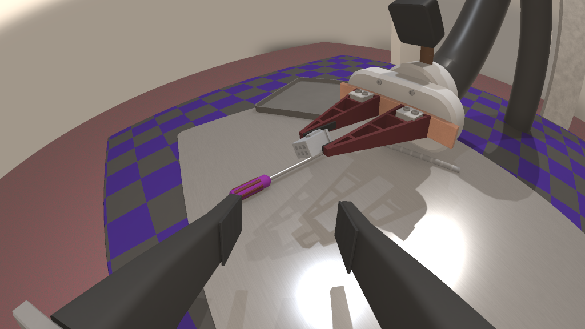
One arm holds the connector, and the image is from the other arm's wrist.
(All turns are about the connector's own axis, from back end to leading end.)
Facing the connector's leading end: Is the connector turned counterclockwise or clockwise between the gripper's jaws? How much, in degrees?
28 degrees counterclockwise
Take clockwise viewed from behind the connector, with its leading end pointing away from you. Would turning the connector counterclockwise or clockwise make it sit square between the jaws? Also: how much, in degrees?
28 degrees counterclockwise
